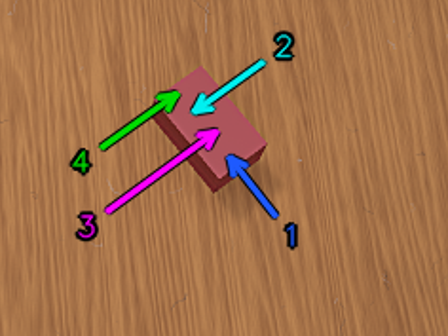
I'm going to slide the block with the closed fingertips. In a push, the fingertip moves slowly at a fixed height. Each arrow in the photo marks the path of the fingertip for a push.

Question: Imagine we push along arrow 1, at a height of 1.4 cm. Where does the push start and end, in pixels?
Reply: From (275, 215) to (230, 158)

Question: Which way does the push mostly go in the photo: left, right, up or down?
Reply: up

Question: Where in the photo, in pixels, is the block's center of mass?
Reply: (207, 130)

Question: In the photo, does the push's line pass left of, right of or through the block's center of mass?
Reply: Through it

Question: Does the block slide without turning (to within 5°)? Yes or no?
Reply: Yes
